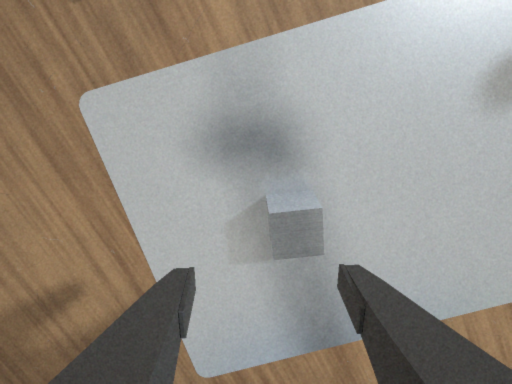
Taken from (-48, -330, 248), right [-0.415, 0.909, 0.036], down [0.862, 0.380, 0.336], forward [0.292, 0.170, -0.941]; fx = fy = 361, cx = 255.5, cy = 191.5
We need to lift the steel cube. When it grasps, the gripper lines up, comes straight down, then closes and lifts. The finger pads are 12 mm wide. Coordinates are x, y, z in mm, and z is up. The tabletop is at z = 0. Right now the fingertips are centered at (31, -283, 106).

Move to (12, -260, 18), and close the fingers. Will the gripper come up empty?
Yes

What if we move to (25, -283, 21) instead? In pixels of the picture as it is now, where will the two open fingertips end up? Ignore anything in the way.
(214, 199) and (310, 198)

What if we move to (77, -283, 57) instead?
(178, 291) and (282, 289)
